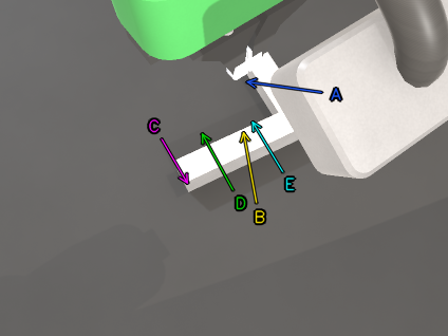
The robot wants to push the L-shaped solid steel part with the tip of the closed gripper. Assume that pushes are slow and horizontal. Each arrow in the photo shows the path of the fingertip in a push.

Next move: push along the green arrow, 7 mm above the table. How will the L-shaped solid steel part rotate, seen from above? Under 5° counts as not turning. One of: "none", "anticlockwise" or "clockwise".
clockwise
